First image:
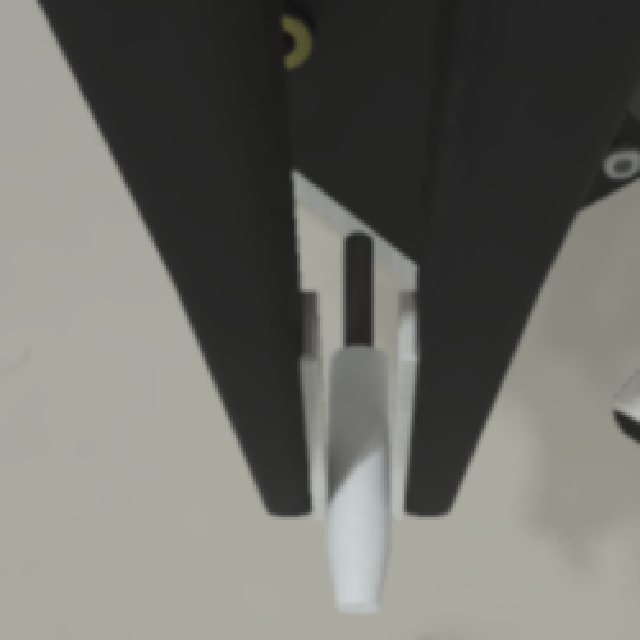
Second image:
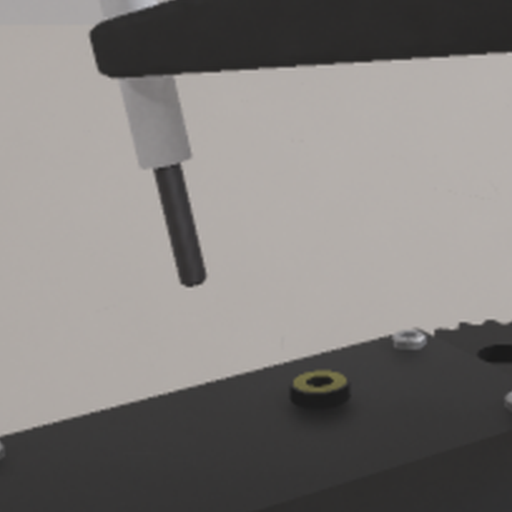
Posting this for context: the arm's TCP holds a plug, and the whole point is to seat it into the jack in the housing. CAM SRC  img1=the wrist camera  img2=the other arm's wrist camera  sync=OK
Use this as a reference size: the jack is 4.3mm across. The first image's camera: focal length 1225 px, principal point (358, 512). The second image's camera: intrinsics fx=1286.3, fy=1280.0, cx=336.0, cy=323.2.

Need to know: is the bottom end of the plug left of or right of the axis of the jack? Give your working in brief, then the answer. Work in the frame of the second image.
Leading end at (194, 283), jack at (319, 381)
Gap along the axis ≈ 18.9 mm
Pushed straight in, it lands at (205, 403)
Its miss has a component of 115.3 px left
Scale that way ≈ 6.65 px/mm
Offset = 115.3 / 6.65 = 17.3 mm
Answer: Left
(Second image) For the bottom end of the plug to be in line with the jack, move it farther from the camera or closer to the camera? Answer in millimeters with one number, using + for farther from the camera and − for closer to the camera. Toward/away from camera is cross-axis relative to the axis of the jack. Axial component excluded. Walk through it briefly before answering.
The second image: leading end at (194, 283), jack at (319, 381)
The first image: leading end at (358, 237), jack at (279, 43)
Let g be the gap along the axis, d the offset away from the second image's camera, and s the offset to the right in the second image
s ≈ -17.3 mm
In the second image it looks 15.0 mm out along the axis: 0.92 g + 0.39 d + 0.02 s = 15.0
In the first image it looks 10.6 mm across the axis (right is positive): -0.94 d - 0.33 s = 10.6
Solving: g = 18.9 mm, d = -5.2 mm
Answer: 5.2
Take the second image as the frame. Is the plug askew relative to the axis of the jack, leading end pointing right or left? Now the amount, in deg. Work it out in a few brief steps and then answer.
Leading end at (194, 283)
30 mm back along its center line: (145, 76)
If it were straight, that would be at (175, 74)
The difference has a component of 30.3 px left
At about 7.41 px/mm, that's 30.3 / 7.41 = 4.1 mm
Its tail end leans asin(4.1 / 30) = 8° that way, so its leading end points right
Answer: Right, 8°
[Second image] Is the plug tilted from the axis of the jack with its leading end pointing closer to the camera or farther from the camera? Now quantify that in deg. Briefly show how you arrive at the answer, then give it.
If it were straight, the plug would be seen about 72° from end-on
It's seen about 76° from end-on
Its tail end leans 76 - 72 = 4° farther from the camera, so its leading end points closer to the camera
Answer: Closer, 4°
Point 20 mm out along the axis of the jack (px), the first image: (278, 158)
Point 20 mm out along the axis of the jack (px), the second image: (312, 257)
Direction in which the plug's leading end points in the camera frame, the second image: [0.19, 0.94, 0.30]
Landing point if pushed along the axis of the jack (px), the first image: (355, 133)
